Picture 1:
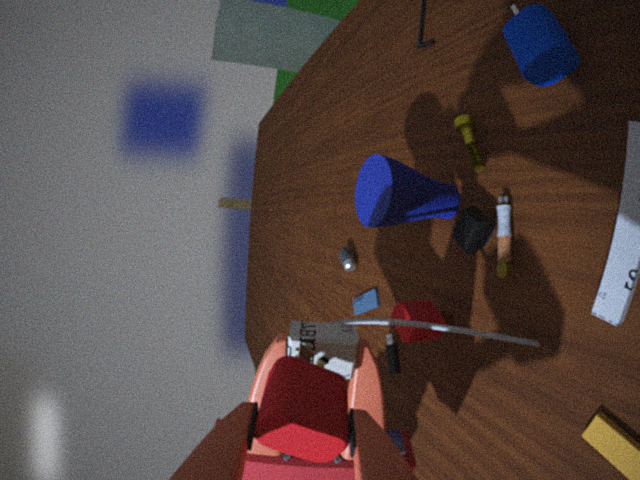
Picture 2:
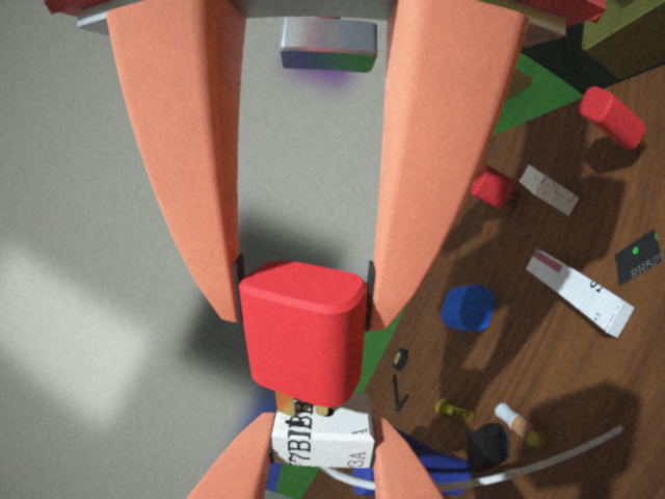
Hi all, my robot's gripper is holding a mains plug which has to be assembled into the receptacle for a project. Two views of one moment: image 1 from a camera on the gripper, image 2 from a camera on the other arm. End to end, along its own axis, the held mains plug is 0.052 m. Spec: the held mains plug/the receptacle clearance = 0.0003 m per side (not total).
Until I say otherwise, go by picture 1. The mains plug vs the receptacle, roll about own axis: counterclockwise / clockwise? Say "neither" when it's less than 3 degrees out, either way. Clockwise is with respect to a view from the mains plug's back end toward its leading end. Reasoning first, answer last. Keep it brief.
Across its leading end, its midline runs from (294, 352) to (324, 364)
Matched to the receptacle, that would run from (293, 357) to (326, 359)
So it's rolled about 22° clockwise
Answer: clockwise
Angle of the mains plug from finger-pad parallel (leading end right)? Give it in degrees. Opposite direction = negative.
2
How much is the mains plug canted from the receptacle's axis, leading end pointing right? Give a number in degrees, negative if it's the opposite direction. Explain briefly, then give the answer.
Leading end at (309, 358)
50 mm back along its center line: (301, 438)
If it were straight, that would be at (305, 433)
The difference has a component of 4.4 px left
At about 2.66 px/mm, that's 4.4 / 2.66 = 1.7 mm
Its back end leans asin(1.7 / 50) = 2° that way, so its leading end points right
Answer: 2
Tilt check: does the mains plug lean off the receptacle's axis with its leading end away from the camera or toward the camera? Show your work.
If it were straight, the mains plug would be seen about 36° from end-on
It's seen about 40° from end-on
Its back end leans 40 - 36 = 4° away from the camera, so its leading end points toward the camera
Answer: toward
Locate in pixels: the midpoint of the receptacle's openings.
(312, 360)
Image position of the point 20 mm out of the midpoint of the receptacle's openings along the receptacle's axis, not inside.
(311, 385)
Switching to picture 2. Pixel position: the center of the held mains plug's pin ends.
(307, 406)
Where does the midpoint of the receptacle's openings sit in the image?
(310, 411)
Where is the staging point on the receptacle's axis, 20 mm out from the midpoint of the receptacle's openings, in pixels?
(311, 368)
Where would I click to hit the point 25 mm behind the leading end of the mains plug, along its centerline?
(305, 355)
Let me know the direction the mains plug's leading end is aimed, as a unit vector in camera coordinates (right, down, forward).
[-0.01, 0.93, 0.37]
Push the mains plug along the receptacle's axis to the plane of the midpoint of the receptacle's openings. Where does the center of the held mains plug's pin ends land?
(307, 408)
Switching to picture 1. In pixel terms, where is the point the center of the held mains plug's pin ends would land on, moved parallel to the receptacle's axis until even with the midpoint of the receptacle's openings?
(309, 357)
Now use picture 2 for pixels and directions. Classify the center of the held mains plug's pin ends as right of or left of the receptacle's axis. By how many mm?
left, 1.2 mm
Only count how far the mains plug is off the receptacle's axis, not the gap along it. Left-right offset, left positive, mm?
1.2 mm
